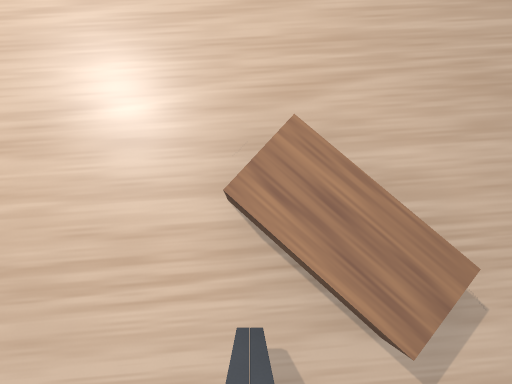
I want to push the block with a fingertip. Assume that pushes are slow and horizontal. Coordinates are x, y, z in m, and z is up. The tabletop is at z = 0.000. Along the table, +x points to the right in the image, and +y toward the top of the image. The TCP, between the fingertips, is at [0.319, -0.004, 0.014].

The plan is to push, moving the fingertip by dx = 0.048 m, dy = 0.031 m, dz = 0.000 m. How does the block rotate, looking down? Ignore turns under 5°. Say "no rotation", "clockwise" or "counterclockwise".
counterclockwise

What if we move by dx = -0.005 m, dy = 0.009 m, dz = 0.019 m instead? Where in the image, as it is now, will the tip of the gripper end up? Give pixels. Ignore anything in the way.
[235, 327]

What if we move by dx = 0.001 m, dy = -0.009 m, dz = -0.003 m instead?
[252, 363]
